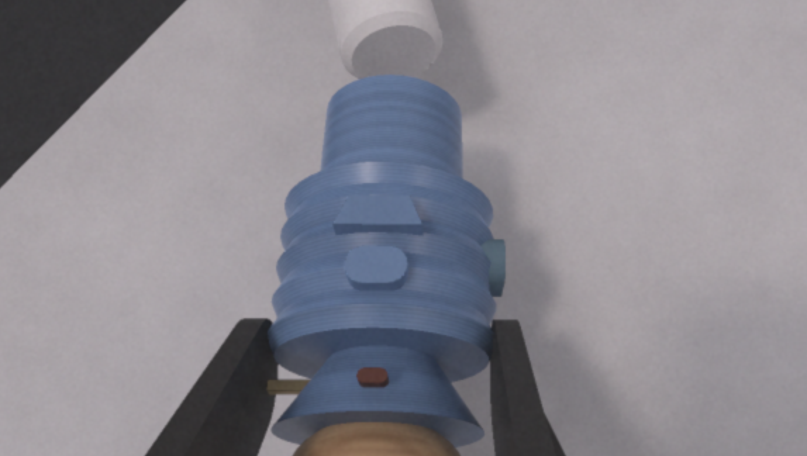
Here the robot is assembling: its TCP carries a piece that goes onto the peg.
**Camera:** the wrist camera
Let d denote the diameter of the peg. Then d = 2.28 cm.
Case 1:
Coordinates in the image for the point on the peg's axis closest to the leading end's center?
[407, 104]
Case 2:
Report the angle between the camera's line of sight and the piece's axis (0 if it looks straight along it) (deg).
54°
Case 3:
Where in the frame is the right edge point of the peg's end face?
[435, 46]
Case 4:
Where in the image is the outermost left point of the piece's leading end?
[328, 120]
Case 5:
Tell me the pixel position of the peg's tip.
[394, 56]
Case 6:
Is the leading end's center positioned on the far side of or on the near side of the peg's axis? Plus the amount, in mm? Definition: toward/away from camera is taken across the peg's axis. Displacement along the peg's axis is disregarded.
Far side, 3 mm
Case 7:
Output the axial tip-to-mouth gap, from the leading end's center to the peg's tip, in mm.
14 mm
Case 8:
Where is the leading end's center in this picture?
[394, 116]
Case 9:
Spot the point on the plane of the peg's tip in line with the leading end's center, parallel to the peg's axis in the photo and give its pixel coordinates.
[382, 68]
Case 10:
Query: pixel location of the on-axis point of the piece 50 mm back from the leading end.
[383, 346]
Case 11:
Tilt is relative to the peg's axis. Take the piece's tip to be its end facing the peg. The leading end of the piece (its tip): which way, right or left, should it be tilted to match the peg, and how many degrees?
Left, 14°
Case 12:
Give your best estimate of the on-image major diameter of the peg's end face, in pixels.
86 px
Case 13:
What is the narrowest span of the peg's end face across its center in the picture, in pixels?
57 px
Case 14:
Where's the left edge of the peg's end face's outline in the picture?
[352, 66]
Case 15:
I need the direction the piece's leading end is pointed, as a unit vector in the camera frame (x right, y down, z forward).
[0.00, -0.87, 0.50]
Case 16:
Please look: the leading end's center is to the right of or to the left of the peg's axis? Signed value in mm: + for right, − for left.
-3
